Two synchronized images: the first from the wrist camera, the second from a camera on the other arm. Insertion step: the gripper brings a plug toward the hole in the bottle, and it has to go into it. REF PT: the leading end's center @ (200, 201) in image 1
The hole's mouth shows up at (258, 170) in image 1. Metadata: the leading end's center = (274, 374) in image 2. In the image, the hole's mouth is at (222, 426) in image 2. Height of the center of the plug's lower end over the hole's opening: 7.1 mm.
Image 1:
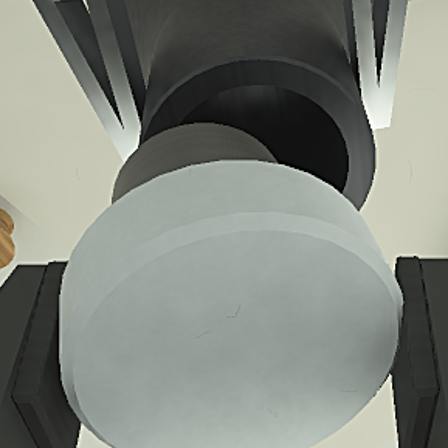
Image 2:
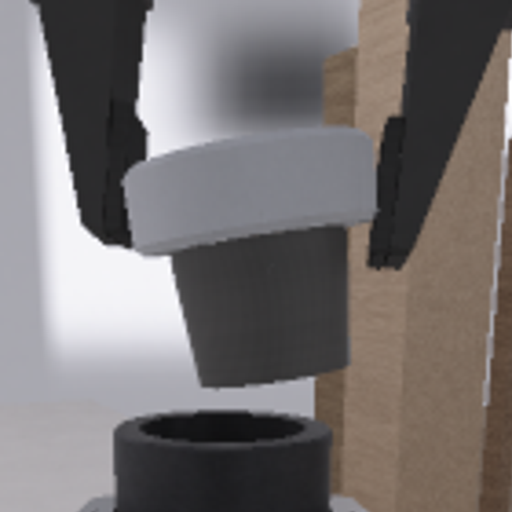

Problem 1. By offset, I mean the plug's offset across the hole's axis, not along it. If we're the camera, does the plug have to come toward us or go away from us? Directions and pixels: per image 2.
away from us
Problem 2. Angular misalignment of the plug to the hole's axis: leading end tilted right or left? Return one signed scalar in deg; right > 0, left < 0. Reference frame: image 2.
9
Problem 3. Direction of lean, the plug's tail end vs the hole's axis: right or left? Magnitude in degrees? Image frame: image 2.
left, 9°
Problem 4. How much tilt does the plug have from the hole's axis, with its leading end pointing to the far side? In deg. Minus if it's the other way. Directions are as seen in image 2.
-1
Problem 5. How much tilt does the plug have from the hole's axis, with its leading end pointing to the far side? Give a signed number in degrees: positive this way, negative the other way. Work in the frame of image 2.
-1
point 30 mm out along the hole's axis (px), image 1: (272, 339)
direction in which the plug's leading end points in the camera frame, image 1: [-0.24, -0.62, 0.75]
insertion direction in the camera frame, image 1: [-0.09, -0.63, 0.77]
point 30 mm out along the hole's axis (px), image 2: (222, 186)
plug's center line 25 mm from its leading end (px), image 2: (247, 170)
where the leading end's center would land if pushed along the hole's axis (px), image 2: (274, 428)
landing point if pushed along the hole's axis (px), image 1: (201, 169)
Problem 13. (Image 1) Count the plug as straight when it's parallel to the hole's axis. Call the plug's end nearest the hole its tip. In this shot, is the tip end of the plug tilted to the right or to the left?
It's tilted to the left.
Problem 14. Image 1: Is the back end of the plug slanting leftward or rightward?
It slants rightward.
